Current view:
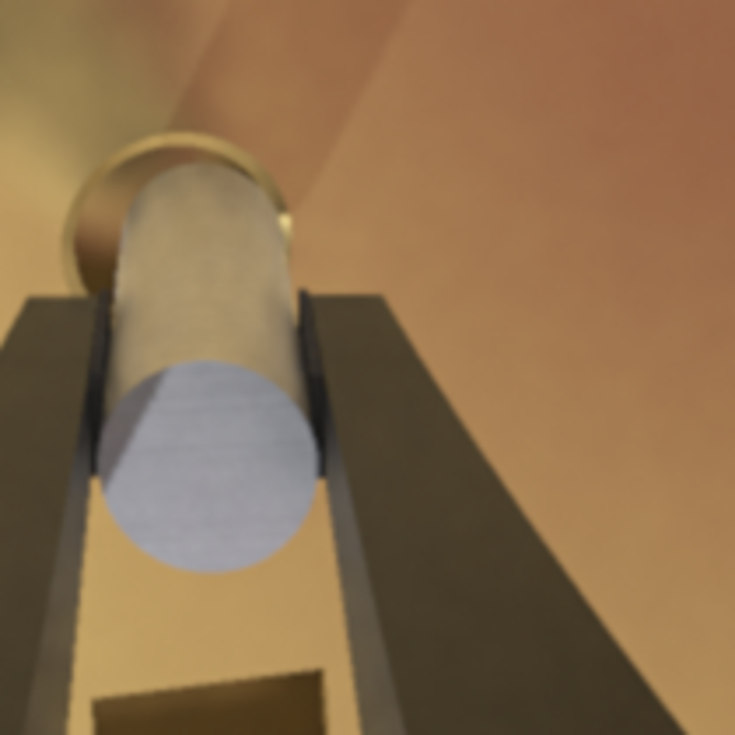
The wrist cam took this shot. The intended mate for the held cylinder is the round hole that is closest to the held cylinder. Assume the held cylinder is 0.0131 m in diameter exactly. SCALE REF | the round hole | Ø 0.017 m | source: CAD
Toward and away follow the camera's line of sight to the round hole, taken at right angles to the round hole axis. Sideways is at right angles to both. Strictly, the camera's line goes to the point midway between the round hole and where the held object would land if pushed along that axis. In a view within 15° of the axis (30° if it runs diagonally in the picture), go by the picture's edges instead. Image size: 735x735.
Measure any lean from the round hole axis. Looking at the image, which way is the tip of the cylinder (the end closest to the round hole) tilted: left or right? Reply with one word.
right
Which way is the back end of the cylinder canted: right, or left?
It's canted left.
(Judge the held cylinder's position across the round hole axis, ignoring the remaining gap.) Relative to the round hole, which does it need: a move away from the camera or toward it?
away
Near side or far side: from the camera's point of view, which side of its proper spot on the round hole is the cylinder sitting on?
Near side
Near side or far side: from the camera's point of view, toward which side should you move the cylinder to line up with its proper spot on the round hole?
Far side
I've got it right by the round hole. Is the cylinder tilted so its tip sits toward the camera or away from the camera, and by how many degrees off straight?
Tip away from the camera, 11°
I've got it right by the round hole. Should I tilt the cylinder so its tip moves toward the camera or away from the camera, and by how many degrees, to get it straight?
Tip toward the camera, 11°
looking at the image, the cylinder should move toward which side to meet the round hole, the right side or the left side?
the left side
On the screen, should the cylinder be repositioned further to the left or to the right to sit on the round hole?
It should be repositioned further to the left.
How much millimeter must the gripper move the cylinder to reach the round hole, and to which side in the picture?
2.0 mm to the left
